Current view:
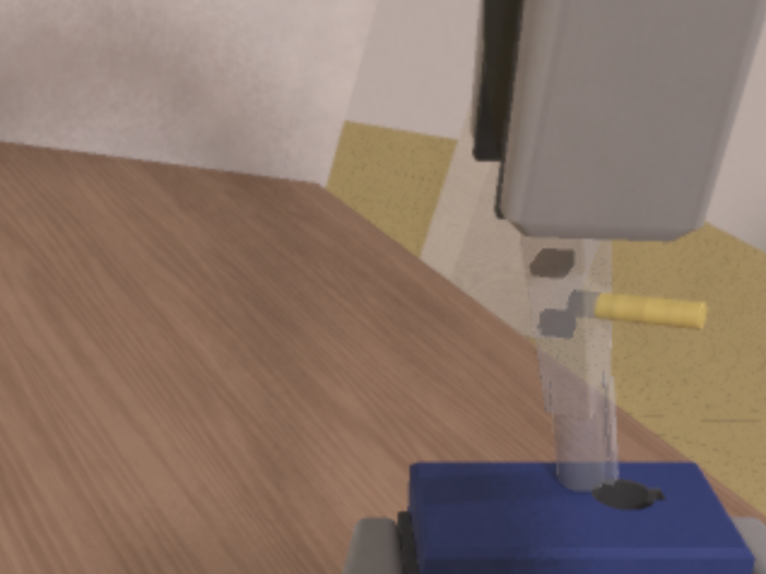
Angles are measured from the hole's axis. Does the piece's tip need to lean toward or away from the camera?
It needs to lean toward the camera.
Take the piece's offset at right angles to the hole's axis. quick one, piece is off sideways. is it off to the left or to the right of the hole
to the left
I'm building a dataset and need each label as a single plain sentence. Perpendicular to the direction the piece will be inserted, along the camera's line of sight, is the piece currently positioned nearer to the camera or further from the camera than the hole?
It is positioned further from the camera.
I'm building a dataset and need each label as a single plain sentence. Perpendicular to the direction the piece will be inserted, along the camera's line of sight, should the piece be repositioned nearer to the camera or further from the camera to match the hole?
It should be repositioned nearer to the camera.
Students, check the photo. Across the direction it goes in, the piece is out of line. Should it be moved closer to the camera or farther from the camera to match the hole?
Closer
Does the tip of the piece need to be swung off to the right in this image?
No.
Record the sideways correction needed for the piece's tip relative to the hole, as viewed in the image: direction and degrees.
Left, 8°
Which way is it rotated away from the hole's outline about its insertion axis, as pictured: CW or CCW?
CW
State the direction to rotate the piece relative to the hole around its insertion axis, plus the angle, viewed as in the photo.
counterclockwise, 32°
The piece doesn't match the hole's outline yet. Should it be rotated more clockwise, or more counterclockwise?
It should be rotated more counterclockwise.
